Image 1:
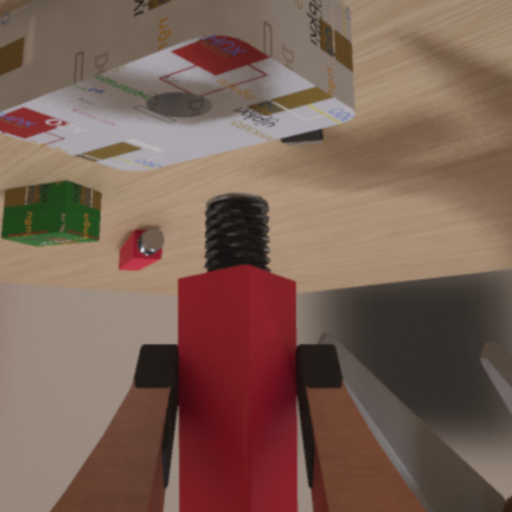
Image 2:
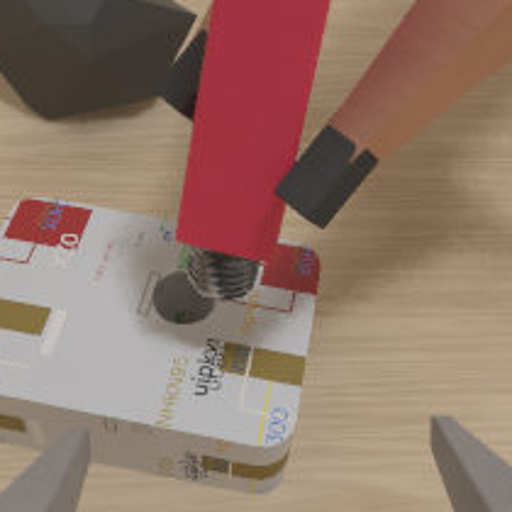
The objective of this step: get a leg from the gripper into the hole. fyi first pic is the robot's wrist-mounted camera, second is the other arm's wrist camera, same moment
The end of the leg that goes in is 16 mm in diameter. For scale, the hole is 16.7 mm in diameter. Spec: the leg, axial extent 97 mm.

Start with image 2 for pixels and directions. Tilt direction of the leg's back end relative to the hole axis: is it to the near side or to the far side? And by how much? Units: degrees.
4.3 deg to the far side

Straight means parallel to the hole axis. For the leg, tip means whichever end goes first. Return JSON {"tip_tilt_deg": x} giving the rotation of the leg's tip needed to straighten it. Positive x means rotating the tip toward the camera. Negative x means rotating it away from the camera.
{"tip_tilt_deg": -4.3}

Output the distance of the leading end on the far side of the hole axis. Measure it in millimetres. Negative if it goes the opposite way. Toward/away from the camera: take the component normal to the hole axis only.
-11.5

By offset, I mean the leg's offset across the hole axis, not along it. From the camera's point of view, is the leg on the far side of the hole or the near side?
The near side

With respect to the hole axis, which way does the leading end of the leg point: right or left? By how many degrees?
5.6 deg left

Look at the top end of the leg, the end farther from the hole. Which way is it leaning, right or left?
Right
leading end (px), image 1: [237, 203]
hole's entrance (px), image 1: [179, 105]
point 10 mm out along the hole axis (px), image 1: [178, 143]
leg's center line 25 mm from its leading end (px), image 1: [237, 305]
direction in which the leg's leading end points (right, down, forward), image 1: [-0.01, -0.93, 0.36]
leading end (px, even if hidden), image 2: [221, 276]
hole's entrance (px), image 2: [184, 297]
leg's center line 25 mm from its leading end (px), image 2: [236, 198]
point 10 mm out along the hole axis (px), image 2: [184, 274]
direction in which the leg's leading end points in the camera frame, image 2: [-0.14, 0.69, 0.71]
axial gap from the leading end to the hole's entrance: 25.3 mm
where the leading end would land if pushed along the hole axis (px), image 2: [218, 335]
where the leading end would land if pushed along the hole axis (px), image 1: [237, 106]
